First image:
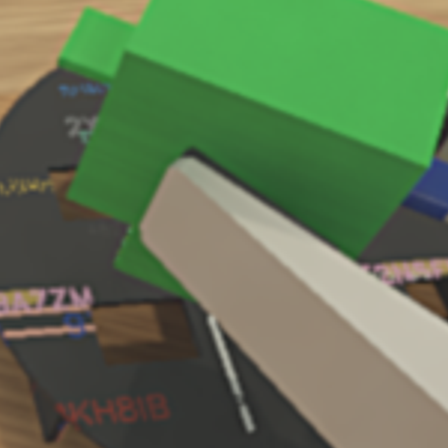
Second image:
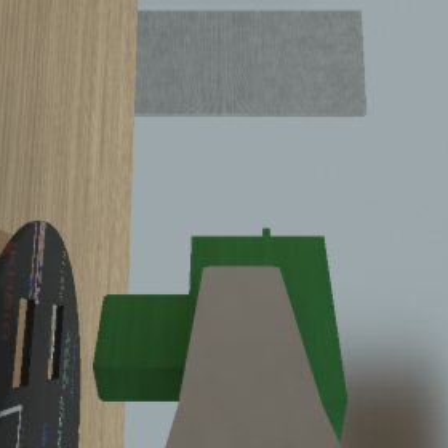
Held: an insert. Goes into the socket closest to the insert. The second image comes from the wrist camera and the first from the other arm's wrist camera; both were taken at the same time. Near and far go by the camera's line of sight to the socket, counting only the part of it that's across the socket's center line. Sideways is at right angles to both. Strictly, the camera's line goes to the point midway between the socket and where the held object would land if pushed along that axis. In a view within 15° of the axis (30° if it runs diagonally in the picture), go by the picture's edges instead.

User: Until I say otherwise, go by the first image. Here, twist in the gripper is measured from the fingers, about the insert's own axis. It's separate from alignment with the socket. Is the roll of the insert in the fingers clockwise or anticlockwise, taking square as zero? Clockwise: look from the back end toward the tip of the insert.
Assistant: Anticlockwise
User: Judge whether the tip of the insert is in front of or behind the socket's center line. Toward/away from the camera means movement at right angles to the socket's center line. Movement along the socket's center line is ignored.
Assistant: Behind
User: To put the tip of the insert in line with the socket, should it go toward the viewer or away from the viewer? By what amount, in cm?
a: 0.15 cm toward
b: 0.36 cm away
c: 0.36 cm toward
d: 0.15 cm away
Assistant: c
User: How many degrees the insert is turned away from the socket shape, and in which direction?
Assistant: 34° clockwise
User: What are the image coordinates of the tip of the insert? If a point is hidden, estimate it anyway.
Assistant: (173, 262)
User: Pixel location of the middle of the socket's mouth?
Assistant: (145, 330)
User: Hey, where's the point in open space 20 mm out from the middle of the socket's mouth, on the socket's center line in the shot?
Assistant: (180, 270)
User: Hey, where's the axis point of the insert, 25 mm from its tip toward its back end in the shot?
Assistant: (224, 173)
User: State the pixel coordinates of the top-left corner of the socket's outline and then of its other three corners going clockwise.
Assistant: (87, 303), (183, 296), (204, 357), (106, 365)
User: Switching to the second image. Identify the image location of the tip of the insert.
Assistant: (101, 346)
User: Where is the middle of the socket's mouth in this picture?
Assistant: (24, 342)
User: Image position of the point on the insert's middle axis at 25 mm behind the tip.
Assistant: (207, 346)
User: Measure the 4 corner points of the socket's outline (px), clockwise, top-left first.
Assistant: (20, 296), (35, 299), (28, 386), (12, 390)
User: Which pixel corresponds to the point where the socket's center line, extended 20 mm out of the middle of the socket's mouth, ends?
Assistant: (111, 342)
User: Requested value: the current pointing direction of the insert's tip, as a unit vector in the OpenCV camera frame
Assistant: [-1.00, 0.00, 0.00]
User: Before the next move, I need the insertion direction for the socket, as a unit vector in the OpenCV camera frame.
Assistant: [-1.00, 0.00, 0.00]
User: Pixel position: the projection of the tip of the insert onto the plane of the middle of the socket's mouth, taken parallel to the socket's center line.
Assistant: (28, 346)
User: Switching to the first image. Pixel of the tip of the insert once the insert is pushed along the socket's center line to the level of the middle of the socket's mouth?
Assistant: (145, 313)
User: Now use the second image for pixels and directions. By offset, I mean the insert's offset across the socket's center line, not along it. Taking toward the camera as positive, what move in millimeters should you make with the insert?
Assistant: 3.9 mm
